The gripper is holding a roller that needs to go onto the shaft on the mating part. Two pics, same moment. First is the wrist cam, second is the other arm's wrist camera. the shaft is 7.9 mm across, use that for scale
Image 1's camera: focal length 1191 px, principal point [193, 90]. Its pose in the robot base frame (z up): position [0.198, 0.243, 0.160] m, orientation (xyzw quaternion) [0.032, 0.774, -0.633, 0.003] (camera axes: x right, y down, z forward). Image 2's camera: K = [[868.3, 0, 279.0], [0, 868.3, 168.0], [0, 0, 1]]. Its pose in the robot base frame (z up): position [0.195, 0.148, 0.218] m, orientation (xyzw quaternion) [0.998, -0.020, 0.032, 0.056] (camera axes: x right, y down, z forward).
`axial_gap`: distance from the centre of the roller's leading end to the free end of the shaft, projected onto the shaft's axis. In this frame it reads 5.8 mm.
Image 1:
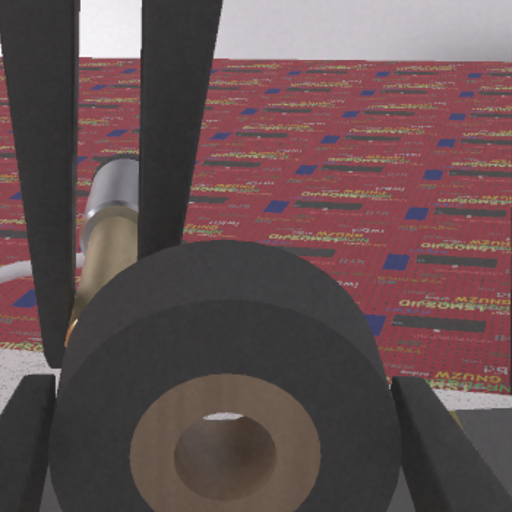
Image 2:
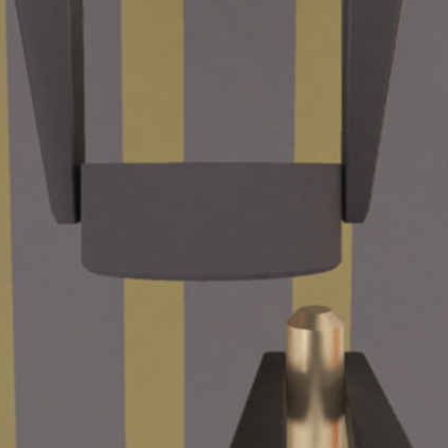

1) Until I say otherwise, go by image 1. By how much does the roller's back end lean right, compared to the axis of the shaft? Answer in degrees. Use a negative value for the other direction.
0
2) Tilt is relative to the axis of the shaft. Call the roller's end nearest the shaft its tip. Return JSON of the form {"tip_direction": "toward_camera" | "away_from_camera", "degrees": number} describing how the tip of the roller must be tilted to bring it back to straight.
{"tip_direction": "away_from_camera", "degrees": 7}
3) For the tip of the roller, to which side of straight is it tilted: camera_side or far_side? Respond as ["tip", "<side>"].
["tip", "camera_side"]
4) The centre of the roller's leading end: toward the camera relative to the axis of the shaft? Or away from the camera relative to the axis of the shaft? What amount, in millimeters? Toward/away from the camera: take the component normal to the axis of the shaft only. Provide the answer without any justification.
0.4 mm away
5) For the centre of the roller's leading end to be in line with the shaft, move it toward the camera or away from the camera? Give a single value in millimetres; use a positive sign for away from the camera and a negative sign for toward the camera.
-0.4
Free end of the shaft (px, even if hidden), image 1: [98, 350]
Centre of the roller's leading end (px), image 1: [221, 381]
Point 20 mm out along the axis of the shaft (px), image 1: [84, 434]
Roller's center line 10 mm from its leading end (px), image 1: [224, 434]
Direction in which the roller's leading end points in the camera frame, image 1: [-0.01, -0.31, 0.95]
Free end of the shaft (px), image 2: [315, 309]
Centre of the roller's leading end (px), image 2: [213, 266]
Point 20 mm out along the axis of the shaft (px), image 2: [315, 162]
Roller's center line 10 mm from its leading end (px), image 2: [213, 192]
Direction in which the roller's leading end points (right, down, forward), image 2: [0.00, 1.00, -0.01]
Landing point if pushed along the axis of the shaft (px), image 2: [213, 307]
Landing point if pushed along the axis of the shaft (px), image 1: [219, 359]
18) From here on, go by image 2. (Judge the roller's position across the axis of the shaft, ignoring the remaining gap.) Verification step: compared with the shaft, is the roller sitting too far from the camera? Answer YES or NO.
YES
